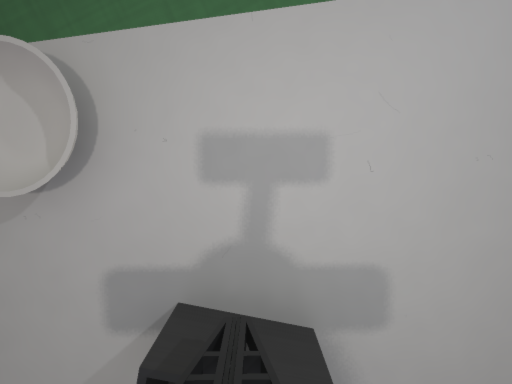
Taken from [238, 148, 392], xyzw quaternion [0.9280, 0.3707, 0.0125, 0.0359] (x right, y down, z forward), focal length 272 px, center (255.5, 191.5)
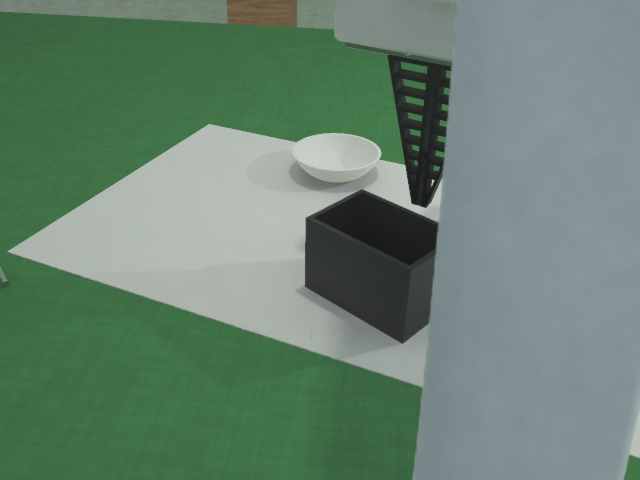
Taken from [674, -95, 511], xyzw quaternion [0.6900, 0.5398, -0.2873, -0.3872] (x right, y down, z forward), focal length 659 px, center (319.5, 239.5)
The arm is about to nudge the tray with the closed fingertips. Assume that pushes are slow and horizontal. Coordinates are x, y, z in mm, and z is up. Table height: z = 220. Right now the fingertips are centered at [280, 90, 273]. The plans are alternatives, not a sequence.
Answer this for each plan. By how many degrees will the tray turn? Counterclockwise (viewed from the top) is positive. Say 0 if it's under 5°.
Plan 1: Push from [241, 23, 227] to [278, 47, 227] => -14
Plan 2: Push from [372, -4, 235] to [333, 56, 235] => 21
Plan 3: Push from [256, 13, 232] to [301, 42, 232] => 0
